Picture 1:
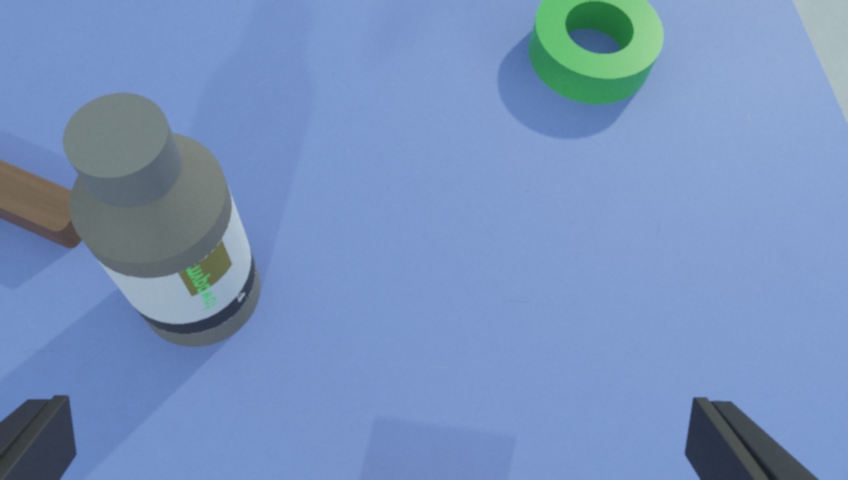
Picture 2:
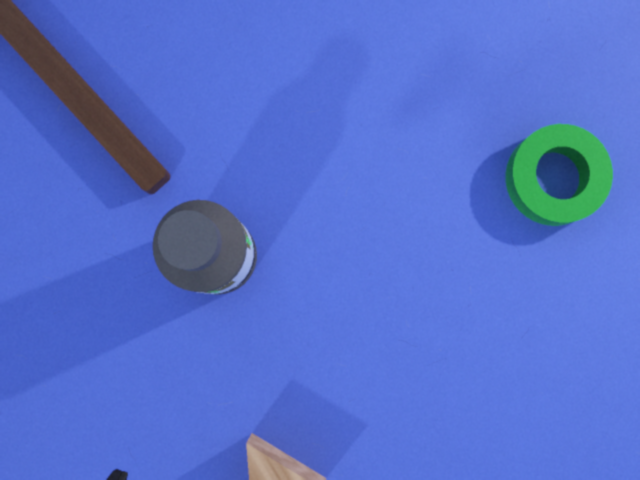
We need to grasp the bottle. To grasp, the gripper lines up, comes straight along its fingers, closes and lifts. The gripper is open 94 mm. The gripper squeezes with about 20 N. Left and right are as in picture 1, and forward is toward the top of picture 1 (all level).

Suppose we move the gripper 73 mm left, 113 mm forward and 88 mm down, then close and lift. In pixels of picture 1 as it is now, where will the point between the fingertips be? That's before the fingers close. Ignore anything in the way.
(161, 130)

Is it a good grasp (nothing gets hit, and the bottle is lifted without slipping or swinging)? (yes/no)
yes
